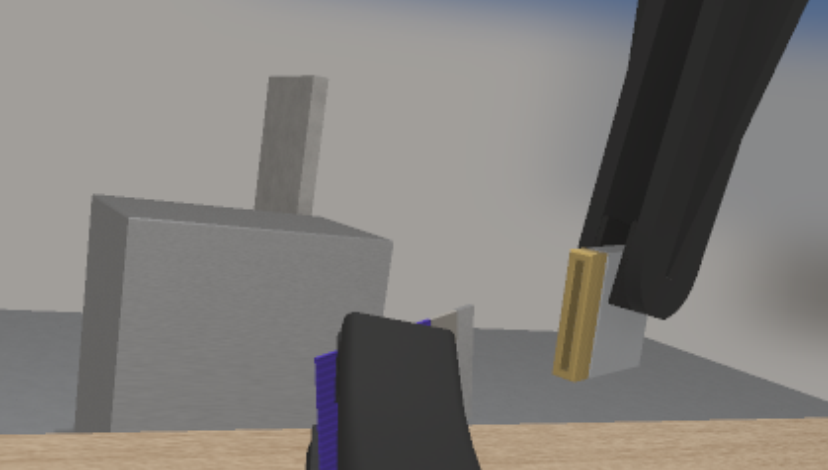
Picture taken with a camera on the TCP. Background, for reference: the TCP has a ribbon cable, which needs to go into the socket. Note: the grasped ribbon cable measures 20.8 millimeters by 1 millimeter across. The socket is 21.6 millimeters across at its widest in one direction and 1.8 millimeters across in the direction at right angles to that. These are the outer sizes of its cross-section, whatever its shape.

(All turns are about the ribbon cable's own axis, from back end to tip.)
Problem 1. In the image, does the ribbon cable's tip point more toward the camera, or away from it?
away
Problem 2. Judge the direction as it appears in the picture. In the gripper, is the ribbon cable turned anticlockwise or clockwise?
anticlockwise
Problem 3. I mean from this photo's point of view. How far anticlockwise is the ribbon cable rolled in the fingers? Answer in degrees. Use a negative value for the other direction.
+22
